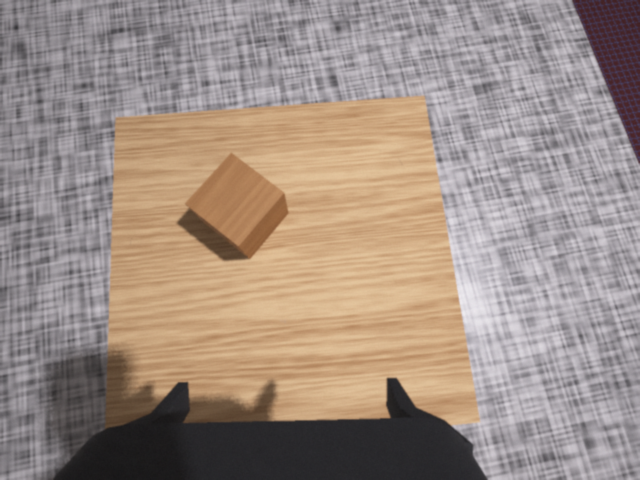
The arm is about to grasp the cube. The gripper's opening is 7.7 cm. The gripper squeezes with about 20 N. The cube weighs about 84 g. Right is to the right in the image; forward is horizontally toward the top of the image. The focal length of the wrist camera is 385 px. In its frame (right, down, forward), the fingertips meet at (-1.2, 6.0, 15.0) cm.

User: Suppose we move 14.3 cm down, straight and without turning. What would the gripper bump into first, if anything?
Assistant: Nothing

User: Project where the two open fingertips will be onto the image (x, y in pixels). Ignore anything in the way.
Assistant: (248, 364) and (351, 362)

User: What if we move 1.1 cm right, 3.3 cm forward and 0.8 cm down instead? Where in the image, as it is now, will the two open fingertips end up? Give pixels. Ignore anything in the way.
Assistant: (227, 310) and (405, 307)

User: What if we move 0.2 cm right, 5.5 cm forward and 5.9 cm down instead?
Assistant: (232, 276) and (367, 274)

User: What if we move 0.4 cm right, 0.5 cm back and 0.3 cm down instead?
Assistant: (201, 409) and (396, 404)

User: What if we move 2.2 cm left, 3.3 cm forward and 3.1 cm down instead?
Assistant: (167, 314) and (326, 311)
